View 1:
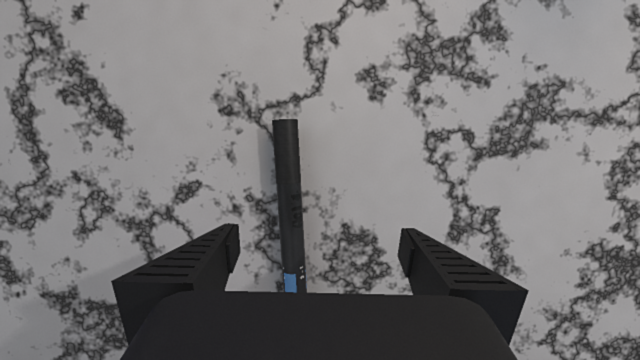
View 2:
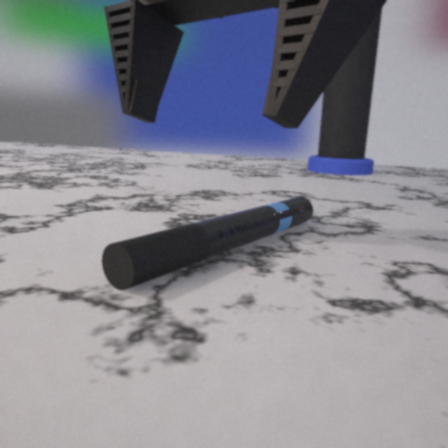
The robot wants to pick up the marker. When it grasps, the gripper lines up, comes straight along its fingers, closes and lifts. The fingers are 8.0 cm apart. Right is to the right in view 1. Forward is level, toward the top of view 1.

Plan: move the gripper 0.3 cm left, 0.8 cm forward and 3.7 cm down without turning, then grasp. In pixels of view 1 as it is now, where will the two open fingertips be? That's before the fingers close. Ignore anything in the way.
(248, 206) and (378, 209)

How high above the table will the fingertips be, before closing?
2.0 cm

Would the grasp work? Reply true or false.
false

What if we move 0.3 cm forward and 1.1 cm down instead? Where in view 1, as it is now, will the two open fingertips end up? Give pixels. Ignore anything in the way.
(244, 225) and (393, 229)

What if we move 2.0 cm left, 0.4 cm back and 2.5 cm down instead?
(215, 231) and (352, 234)

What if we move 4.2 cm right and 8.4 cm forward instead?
(324, 63) and (493, 69)

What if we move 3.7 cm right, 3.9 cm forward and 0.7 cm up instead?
(313, 161) and (483, 166)
